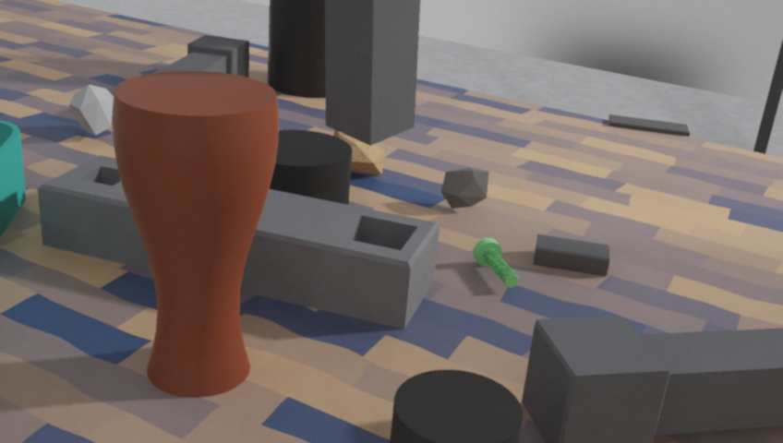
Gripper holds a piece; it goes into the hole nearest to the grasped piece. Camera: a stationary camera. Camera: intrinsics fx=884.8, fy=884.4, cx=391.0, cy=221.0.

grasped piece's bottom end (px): (370, 126)
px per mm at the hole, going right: 2.7
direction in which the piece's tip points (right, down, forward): [-0.03, 0.86, 0.51]
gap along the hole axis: 42.7 mm
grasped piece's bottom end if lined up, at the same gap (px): (389, 123)
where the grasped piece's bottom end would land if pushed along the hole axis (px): (361, 237)
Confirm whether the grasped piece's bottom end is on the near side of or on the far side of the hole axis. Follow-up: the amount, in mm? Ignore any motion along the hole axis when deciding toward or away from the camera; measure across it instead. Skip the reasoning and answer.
near side, 5.7 mm
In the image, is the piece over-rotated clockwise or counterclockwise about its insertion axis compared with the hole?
clockwise
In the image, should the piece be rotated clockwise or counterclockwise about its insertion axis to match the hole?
counterclockwise
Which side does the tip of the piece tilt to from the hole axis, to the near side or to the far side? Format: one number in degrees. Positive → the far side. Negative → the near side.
6.7
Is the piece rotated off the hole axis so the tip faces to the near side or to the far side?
far side
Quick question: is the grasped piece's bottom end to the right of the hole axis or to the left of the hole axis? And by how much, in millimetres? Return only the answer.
left, 6.7 mm
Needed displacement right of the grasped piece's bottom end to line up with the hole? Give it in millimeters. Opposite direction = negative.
6.7
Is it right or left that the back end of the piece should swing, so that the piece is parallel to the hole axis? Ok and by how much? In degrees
right, 2.7°
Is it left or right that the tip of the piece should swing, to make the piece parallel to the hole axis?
left
